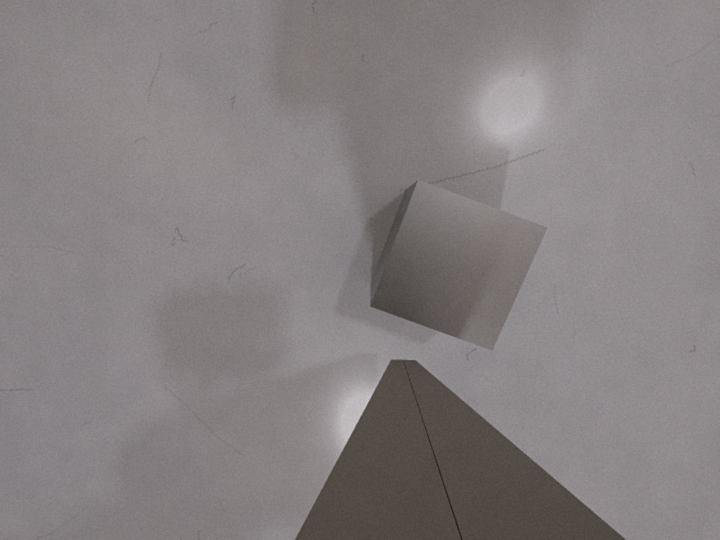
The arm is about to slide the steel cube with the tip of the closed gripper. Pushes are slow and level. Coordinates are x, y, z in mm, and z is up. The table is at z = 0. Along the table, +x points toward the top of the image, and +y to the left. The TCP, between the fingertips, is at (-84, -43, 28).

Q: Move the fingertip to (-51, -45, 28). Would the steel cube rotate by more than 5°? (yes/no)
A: yes

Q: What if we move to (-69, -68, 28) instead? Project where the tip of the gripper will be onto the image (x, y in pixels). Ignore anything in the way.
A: (481, 332)

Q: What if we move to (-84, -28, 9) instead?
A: (359, 350)
